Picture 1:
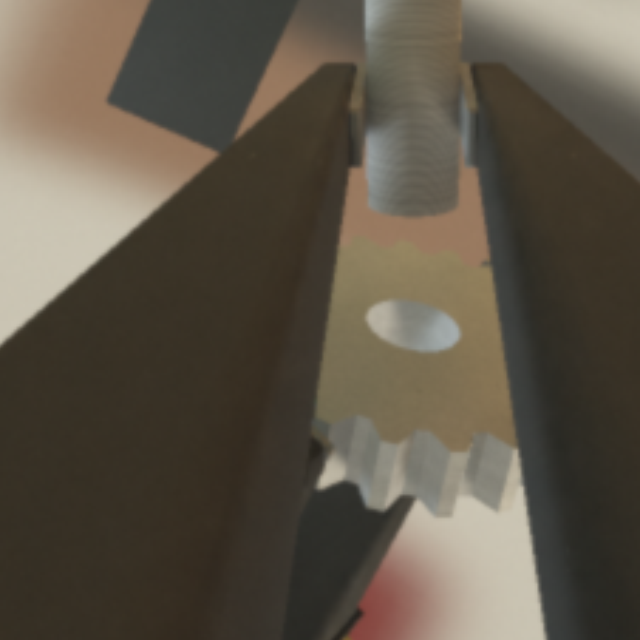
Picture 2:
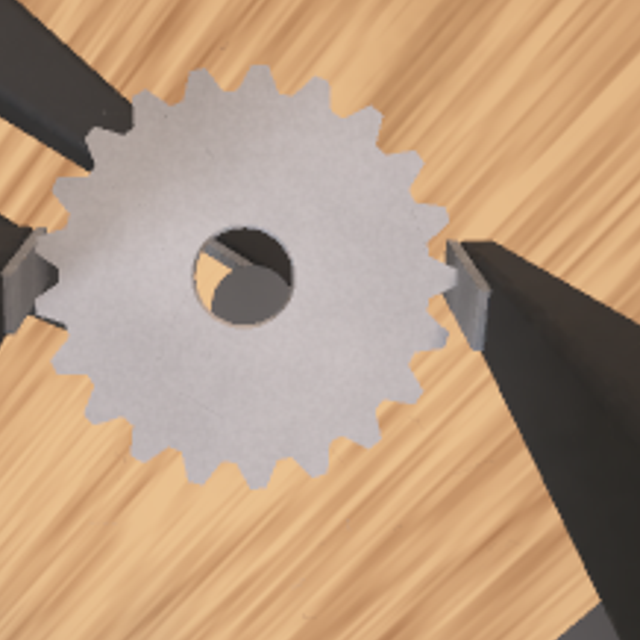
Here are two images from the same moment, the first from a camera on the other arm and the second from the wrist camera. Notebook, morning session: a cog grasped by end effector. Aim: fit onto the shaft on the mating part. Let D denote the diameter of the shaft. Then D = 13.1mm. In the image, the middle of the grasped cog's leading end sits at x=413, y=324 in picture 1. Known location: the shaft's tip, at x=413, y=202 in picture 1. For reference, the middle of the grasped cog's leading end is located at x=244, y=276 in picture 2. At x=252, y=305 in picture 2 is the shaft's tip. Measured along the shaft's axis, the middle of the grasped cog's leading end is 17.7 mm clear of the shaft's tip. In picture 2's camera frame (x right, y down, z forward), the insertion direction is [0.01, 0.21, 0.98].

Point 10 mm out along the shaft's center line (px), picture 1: x=413, y=269
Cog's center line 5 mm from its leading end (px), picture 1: x=406, y=354
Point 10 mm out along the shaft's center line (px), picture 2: x=254, y=293
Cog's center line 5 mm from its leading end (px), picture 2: x=243, y=276
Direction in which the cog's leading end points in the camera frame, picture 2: [0.04, 0.00, 1.00]
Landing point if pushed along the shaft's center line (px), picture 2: x=242, y=299
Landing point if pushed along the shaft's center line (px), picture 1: x=413, y=206
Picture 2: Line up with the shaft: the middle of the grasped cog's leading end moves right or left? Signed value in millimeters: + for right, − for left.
1.7
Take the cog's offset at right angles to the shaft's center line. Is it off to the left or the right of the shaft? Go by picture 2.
left
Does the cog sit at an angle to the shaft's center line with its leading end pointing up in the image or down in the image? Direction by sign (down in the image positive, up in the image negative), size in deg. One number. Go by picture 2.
-12
